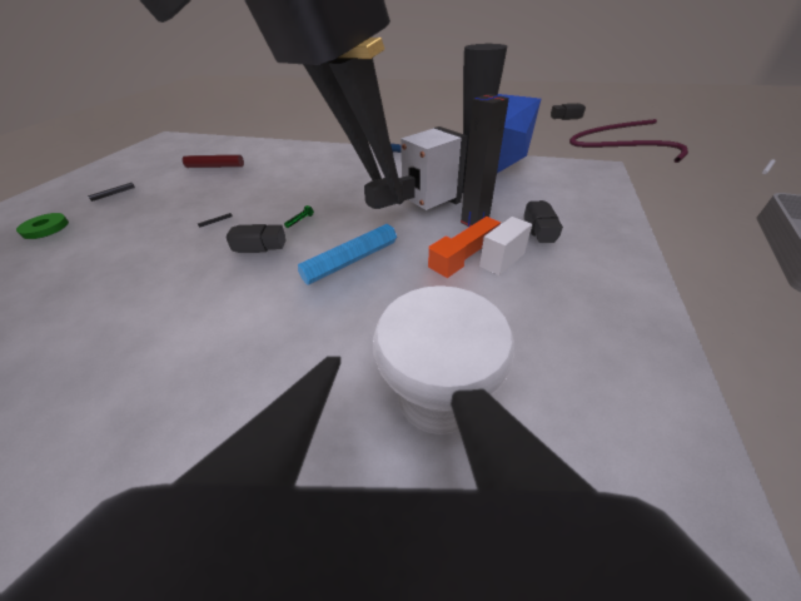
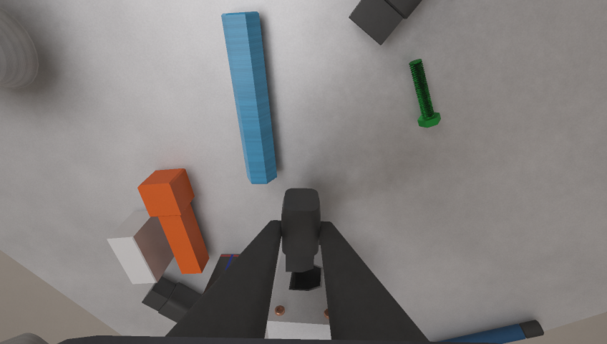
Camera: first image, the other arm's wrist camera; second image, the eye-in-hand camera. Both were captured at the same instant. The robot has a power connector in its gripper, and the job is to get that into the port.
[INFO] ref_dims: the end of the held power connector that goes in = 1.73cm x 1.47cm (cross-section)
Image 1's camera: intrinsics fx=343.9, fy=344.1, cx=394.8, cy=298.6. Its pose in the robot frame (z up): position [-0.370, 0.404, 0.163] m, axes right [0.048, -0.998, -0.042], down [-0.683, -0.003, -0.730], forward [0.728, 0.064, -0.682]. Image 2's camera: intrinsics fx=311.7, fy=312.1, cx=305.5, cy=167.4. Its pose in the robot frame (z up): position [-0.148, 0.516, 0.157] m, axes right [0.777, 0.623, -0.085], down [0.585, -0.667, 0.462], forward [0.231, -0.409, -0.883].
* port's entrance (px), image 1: (414, 177)
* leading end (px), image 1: (410, 185)
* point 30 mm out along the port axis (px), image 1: (386, 187)
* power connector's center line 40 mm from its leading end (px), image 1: (371, 196)
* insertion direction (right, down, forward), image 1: [0.80, -0.44, 0.42]
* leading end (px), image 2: (299, 259)
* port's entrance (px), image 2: (306, 276)
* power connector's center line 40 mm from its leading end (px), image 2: (301, 201)
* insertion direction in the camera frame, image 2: [0.02, 0.89, 0.46]
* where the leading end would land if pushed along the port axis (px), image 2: (300, 270)
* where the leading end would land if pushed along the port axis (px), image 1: (417, 183)
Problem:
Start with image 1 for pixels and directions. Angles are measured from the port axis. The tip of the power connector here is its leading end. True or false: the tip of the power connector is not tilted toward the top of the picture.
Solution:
True
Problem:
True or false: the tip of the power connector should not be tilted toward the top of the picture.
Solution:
False
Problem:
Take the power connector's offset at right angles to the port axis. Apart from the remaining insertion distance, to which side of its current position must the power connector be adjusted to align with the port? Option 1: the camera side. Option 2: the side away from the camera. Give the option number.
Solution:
2
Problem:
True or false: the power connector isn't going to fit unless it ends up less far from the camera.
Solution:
False
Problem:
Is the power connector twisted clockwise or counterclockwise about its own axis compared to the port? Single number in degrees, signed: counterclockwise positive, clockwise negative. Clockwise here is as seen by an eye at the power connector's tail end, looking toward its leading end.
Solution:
4.7
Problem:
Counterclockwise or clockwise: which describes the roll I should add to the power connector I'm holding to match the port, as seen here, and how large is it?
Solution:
Clockwise, 4.7°.
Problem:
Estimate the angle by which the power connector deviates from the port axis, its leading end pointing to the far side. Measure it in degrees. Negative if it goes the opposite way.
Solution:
-0.8
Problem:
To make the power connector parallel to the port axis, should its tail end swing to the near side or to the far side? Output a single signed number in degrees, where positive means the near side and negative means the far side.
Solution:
0.8
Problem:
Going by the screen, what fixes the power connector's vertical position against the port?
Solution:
Bring it higher
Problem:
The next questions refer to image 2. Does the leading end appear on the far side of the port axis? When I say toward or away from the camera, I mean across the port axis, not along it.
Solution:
yes
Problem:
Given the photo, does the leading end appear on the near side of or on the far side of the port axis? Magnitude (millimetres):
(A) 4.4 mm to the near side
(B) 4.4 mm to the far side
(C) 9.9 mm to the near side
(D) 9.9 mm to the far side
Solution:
B
